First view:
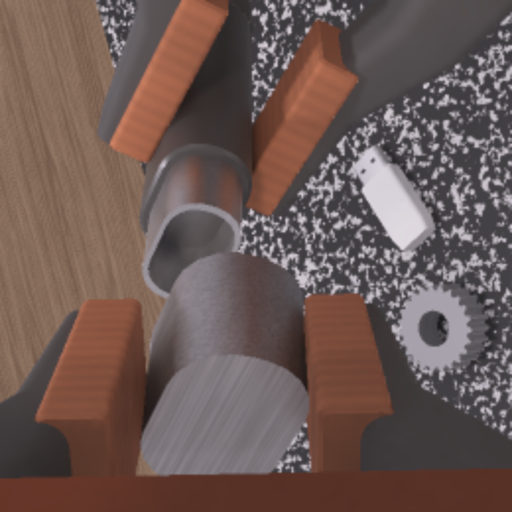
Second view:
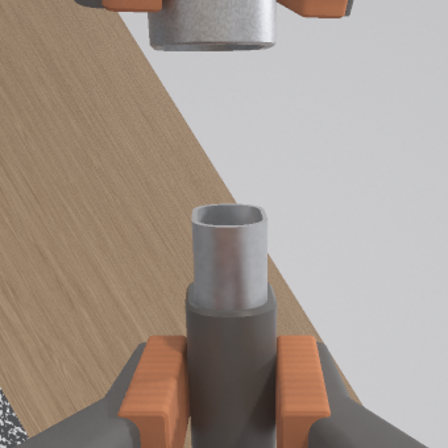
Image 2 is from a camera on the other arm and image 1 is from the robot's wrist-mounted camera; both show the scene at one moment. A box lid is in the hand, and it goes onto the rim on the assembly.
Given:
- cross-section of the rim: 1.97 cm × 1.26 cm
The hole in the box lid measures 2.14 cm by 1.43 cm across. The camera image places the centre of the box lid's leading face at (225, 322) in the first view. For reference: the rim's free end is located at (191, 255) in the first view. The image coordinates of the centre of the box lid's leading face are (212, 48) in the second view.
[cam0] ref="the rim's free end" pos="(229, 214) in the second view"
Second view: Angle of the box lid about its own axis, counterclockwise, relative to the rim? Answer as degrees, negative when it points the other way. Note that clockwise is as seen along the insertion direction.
2

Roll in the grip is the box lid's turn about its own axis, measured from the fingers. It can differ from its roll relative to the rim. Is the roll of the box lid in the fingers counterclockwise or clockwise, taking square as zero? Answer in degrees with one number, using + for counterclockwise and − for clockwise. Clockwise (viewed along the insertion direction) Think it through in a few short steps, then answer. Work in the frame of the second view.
Across its leading end, its midline runs from (151, 48) to (272, 47)
Square in the fingers, that would run from (155, 47) to (265, 48)
So it's rolled about 23° clockwise
So: -23

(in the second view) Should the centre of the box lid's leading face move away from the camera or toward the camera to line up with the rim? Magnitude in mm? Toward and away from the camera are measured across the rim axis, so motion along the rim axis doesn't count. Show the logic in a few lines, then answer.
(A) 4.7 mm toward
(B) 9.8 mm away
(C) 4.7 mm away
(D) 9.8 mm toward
The second view: leading end at (212, 48), rim at (229, 214)
The first view: leading end at (225, 322), rim at (191, 255)
Let g be the gap along the axis, d the offset away from the second view's camera, and s the offset to the right in the second view
s ≈ -2.0 mm
In the second view it looks 23.2 mm out along the axis: 0.98 g + 0.2 d = 23.2
In the first view it looks 8.6 mm out along the axis: 0.6 g + 0.75 d - 0.26 s = 8.6
Solving: g = 25.7 mm, d = -9.8 mm
So: B

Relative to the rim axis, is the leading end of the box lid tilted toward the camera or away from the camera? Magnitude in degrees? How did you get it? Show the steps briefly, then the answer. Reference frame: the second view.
If it were straight, the box lid would be seen about 91° from end-on
It's seen about 92° from end-on
Its rear end leans 92 - 91 = 1° away from the camera, so its leading end points toward the camera
So: toward, 1°

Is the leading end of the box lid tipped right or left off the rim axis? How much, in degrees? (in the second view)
right, 1°

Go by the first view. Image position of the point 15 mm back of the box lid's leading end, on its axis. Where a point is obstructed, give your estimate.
(223, 405)

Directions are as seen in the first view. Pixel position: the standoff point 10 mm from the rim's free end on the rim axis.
(188, 295)

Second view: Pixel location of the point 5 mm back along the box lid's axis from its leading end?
(211, 8)

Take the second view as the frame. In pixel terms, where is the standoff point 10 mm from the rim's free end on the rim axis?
(227, 153)

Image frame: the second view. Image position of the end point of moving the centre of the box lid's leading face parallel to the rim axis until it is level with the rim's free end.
(216, 227)

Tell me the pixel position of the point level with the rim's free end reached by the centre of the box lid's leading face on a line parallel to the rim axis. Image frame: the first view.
(228, 211)
